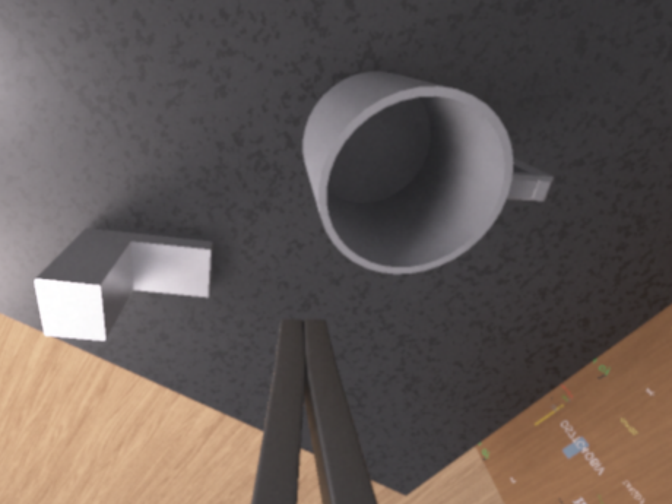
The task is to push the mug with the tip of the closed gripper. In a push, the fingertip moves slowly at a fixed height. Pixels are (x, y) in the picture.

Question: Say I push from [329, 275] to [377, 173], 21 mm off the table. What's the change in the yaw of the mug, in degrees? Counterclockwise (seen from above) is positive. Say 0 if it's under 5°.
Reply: 0
